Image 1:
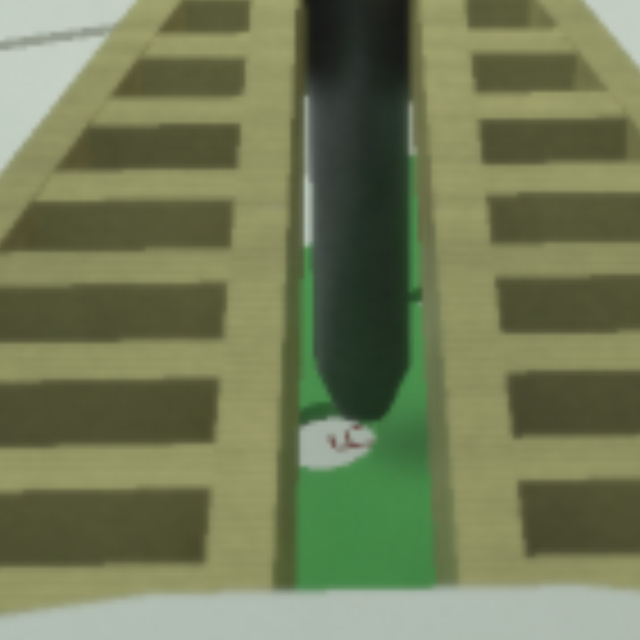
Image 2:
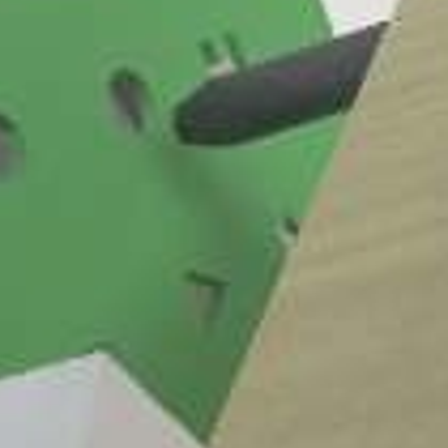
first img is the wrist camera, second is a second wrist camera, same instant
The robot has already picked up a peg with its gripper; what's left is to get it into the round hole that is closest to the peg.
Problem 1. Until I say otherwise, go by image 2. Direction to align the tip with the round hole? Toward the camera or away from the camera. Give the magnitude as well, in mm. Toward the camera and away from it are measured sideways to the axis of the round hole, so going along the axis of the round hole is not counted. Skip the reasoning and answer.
toward, 0.2 mm
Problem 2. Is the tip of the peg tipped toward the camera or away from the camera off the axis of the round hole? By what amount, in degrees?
toward, 4°
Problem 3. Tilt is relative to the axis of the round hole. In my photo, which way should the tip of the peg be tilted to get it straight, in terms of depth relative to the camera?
Away from the camera
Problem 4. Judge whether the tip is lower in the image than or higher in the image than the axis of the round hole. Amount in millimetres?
lower, 3.8 mm
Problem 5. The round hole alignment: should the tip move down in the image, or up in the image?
up
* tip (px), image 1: [363, 405]
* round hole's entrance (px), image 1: [327, 434]
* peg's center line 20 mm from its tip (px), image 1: [360, 179]
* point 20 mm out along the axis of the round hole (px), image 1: [301, 220]
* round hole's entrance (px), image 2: [133, 104]
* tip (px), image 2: [183, 125]
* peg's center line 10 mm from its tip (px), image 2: [272, 96]
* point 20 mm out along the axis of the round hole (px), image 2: [303, 38]
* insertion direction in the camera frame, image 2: [-0.90, 0.34, 0.29]
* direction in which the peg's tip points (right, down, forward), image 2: [-0.93, 0.30, 0.23]
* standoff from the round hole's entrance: 4.3 mm
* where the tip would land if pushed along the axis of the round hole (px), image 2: [148, 138]
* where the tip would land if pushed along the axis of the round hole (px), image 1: [368, 449]
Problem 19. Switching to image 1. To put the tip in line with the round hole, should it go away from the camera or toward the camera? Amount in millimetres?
away, 2.3 mm
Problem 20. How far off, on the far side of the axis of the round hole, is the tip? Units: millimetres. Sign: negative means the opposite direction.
-2.3
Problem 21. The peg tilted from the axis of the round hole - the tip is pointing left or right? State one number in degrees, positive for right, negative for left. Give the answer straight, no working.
-4
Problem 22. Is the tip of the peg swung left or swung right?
It's swung left.
